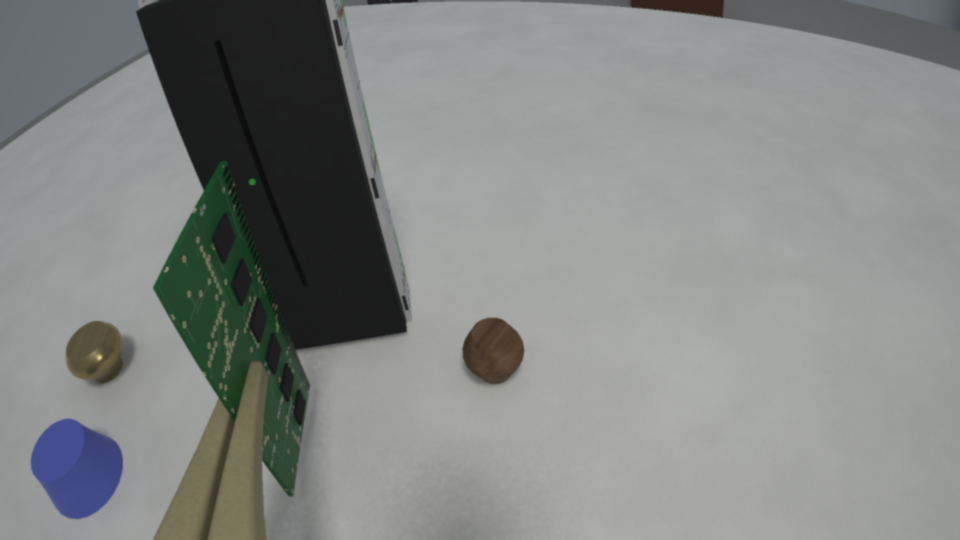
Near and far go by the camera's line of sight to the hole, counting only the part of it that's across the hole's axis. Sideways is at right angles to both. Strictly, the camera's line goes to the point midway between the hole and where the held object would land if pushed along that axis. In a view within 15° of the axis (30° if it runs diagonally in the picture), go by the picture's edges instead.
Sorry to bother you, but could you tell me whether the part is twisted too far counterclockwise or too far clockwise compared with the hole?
Clockwise

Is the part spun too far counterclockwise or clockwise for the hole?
Clockwise

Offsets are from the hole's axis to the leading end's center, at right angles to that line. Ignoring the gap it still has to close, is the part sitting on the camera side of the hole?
No

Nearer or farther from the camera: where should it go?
nearer

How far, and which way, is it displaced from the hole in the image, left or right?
11.1 mm right

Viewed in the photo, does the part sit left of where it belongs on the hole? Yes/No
No

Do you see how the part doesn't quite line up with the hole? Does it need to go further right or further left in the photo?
It needs to go further left.

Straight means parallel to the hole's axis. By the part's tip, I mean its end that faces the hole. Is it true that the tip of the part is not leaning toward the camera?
No

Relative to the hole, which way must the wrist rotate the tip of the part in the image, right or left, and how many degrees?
Left, 4 degrees

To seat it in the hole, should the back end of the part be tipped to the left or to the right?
right

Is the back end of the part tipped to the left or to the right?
left
